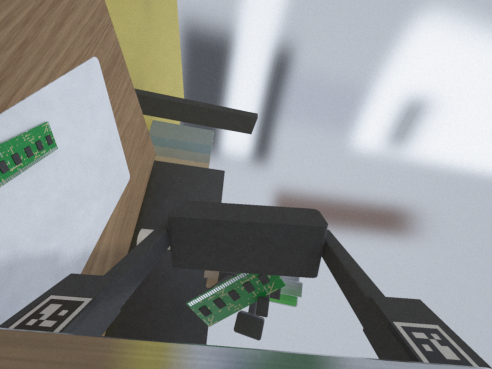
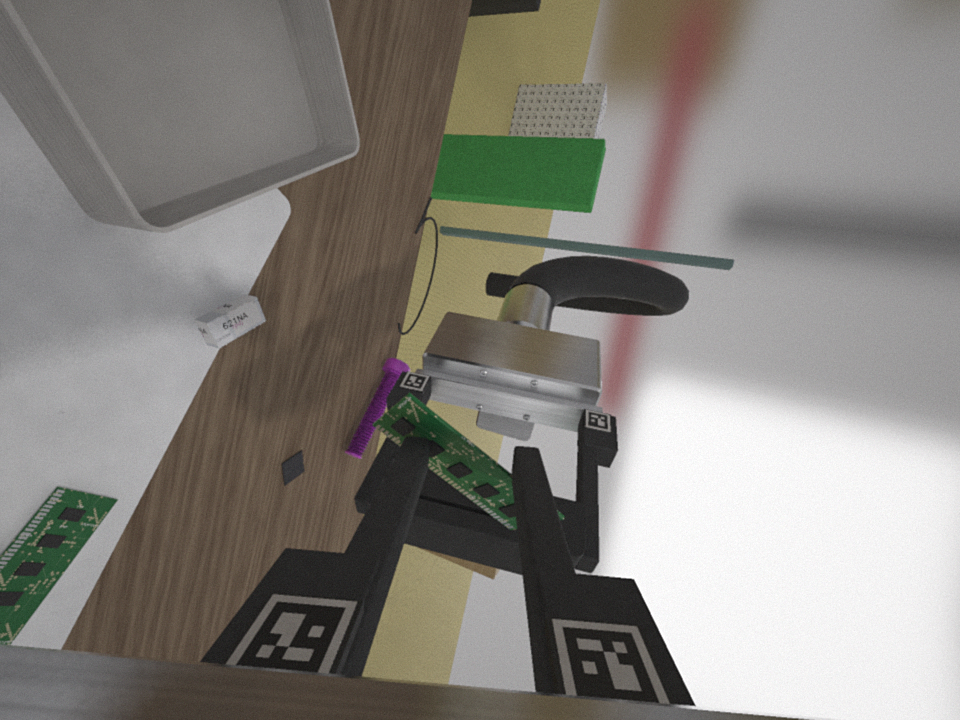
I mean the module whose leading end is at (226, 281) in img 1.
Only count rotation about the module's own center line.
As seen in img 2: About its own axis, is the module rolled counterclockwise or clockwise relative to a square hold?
Clockwise

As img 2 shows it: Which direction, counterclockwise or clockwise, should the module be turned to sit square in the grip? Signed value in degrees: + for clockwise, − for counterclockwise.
-21

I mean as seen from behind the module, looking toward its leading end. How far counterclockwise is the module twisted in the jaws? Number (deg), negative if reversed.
-21
